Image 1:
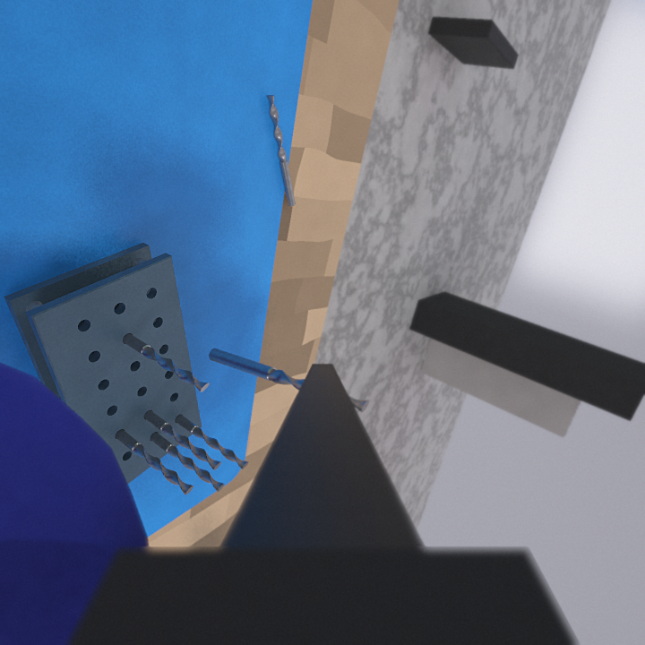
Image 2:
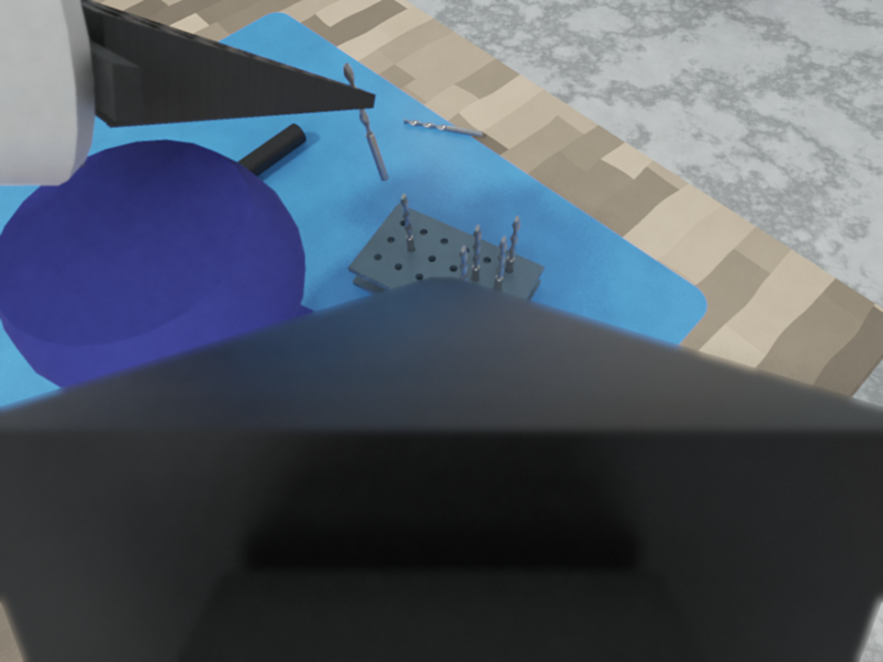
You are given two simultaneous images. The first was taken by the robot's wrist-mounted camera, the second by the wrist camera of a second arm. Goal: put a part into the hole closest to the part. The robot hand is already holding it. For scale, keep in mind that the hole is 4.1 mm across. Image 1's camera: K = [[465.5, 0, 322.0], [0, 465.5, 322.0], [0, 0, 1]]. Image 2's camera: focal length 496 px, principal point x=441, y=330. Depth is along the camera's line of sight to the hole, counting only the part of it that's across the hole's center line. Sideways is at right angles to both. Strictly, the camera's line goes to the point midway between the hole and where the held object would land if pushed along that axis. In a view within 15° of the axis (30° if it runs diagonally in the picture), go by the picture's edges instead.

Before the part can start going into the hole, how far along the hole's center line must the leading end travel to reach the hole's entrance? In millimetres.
40.4 mm
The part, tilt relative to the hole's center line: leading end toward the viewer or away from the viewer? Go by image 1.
Away
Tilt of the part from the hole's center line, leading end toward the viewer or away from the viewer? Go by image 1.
Away
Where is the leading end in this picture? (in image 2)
x=385, y=179
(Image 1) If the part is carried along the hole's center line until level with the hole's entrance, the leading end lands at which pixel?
x=129, y=305
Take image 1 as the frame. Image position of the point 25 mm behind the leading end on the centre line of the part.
x=277, y=376
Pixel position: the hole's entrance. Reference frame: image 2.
x=390, y=239
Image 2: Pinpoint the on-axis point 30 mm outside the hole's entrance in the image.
x=382, y=199
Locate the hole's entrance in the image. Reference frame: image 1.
x=119, y=308
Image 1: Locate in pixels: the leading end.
x=213, y=354
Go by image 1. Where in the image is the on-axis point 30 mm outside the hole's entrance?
x=179, y=343
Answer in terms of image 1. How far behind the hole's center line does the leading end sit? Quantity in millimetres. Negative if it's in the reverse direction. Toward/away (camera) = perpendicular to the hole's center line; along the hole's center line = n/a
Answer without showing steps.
2.6
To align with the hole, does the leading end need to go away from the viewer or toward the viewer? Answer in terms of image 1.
Toward
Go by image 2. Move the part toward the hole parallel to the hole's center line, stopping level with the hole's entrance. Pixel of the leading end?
x=395, y=235
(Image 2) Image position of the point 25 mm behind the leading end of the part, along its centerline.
x=368, y=129
